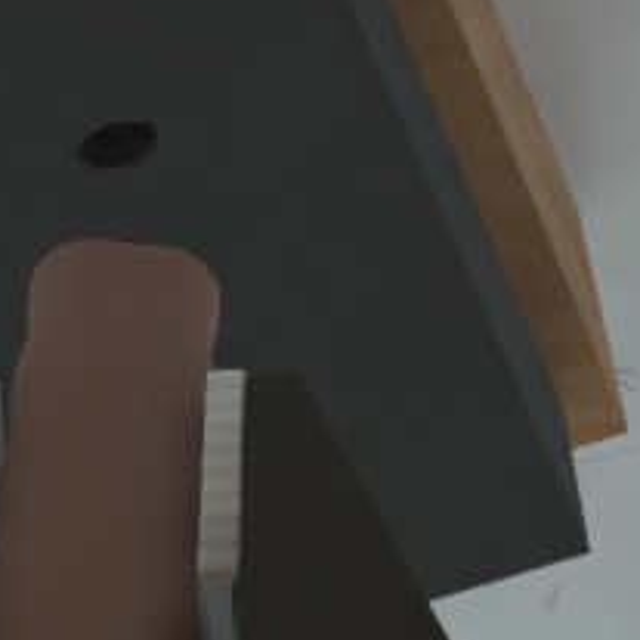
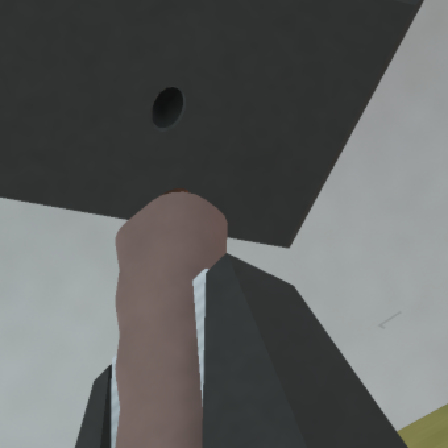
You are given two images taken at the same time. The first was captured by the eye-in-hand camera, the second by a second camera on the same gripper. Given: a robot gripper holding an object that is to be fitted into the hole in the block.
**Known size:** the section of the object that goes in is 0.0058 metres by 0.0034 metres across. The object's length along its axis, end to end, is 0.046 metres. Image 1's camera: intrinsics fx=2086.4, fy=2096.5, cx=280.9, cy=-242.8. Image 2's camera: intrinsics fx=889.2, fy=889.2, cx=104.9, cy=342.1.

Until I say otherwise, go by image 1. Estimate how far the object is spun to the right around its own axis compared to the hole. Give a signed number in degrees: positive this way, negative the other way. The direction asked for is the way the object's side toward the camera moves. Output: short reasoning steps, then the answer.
Across its tip, its midline runs from (86, 255) to (172, 263)
Matched to the hole, that would run from (89, 272) to (169, 245)
So it's rolled about 28° to the right
So: +28
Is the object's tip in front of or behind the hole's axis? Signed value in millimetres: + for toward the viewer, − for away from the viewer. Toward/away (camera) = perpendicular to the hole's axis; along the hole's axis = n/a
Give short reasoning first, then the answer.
Image 1: tip at (129, 259), hole at (118, 146)
Image 2: tip at (169, 203), hole at (167, 109)
Let g be the gap along the axis, d the offset away from image 1's camera, and s the offset to the right in image 1
s ≈ 1.7 mm
In image 1 it looks 7.1 mm out along the axis: 0.55 g + 0.84 d - 0.01 s = 7.1
In image 2 it looks 10.3 mm out along the axis: 0.59 g - 0.6 d + 0.54 s = 10.3
Solving: g = 14.7 mm, d = -1.2 mm
So: +1.2
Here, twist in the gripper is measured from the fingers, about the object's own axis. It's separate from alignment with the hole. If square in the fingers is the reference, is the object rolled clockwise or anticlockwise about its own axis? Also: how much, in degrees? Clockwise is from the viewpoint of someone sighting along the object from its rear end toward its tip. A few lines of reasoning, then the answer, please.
Across its tip, its midline runs from (86, 255) to (172, 263)
Square in the fingers, that would run from (86, 260) to (172, 257)
So it's rolled about 9° clockwise
So: 9 deg clockwise
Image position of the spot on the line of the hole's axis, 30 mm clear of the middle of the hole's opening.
(82, 425)
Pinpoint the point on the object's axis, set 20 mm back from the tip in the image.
(106, 470)
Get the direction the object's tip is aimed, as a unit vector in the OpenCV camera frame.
[0.00, -0.38, 0.93]
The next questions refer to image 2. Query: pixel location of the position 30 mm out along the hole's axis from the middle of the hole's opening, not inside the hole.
(178, 289)
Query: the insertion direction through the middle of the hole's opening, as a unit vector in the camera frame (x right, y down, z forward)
[0.01, -0.77, 0.64]
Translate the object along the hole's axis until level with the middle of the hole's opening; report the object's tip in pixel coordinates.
(164, 123)
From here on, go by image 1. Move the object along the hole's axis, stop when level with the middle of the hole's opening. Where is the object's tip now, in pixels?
(142, 135)
